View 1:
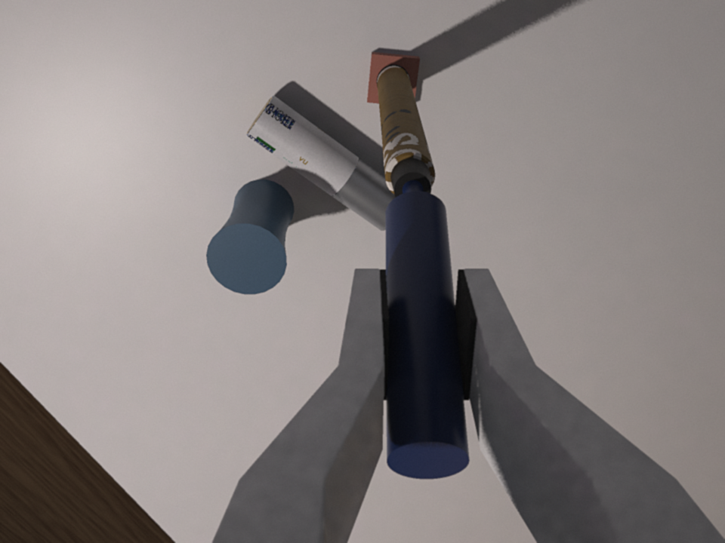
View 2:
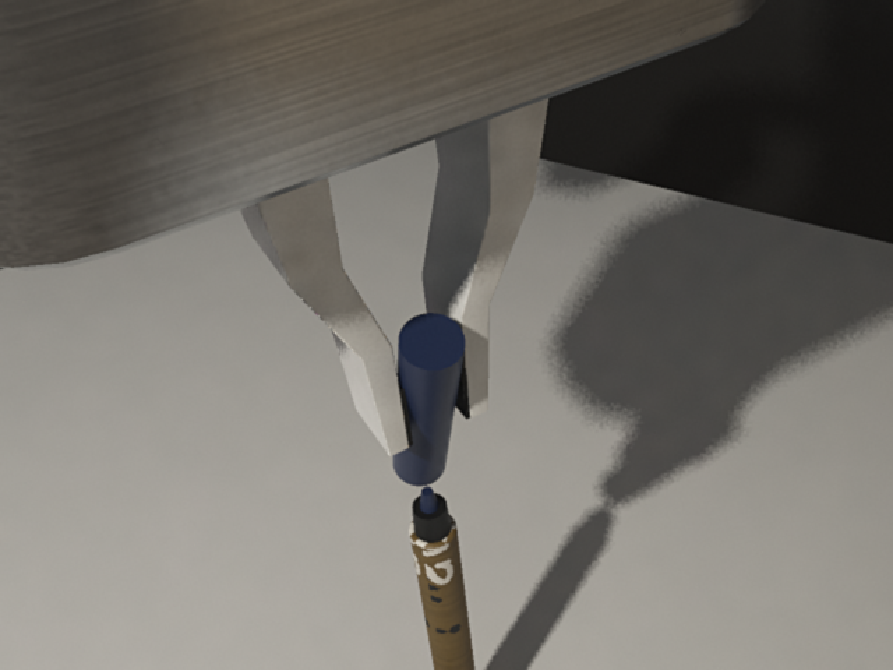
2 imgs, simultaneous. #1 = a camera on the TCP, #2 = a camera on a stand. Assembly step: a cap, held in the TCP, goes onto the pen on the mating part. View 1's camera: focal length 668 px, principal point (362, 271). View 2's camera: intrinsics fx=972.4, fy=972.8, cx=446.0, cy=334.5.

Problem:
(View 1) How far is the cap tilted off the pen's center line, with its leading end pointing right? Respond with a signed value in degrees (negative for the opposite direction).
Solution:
5
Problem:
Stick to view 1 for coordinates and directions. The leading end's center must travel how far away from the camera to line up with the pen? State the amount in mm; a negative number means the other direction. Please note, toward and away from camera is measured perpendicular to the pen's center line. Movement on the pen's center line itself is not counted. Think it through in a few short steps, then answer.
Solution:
View 1: leading end at (415, 213), pen at (414, 199)
View 2: leading end at (419, 461), pen at (427, 490)
Let g be the gap along the axis, d the offset away from view 1's camera, and s the offset to the right in view 1
s ≈ -0.2 mm
In view 1 it looks 2.8 mm out along the axis: 0.39 g + 0.92 d = 2.8
In view 2 it looks 6.9 mm out along the axis: 0.65 g - 0.64 d + 0.42 s = 6.9
Solving: g = 9.7 mm, d = -1.1 mm
Answer: 1.1
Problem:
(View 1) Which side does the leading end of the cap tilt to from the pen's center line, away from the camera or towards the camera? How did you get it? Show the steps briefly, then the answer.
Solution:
If it were straight, the cap would be seen about 24° from end-on
It's seen about 43° from end-on
Its back end leans 43 - 24 = 19° away from the camera, so its leading end points towards the camera
Answer: towards
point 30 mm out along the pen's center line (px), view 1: (425, 262)
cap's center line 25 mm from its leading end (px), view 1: (420, 307)
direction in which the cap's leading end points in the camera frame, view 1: [0.02, -0.75, 0.67]
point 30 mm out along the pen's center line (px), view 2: (413, 402)
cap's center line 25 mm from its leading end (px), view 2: (424, 413)
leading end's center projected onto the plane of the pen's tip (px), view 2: (423, 489)
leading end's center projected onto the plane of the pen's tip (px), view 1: (412, 195)
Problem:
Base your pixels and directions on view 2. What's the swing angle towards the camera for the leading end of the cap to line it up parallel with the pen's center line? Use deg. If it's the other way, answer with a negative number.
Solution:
19
